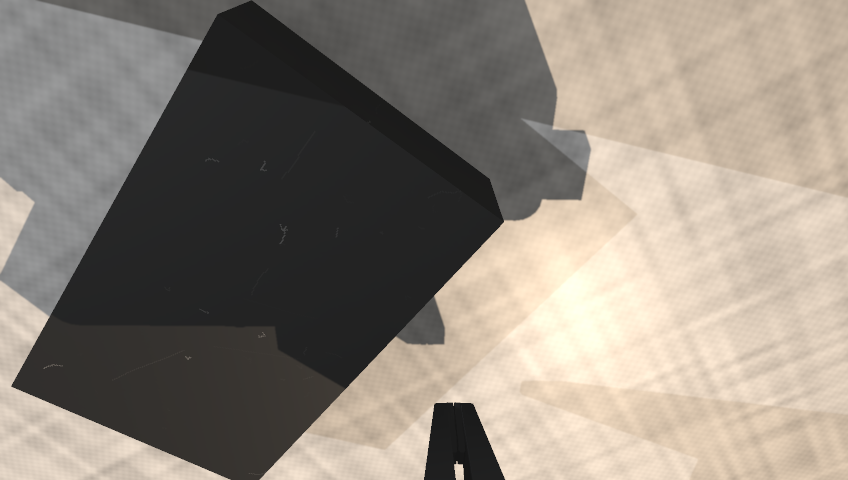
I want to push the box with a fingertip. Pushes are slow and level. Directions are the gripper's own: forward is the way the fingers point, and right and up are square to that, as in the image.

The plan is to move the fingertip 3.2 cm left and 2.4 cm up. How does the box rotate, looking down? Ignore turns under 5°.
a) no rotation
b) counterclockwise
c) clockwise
a
